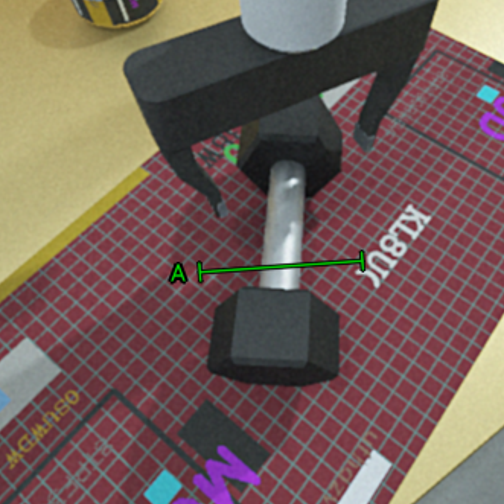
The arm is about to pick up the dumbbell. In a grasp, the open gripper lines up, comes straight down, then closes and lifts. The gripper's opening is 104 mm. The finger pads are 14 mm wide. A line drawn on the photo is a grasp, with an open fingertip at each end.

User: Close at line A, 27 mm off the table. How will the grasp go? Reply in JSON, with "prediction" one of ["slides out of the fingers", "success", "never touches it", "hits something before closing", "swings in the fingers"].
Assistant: {"prediction": "swings in the fingers"}
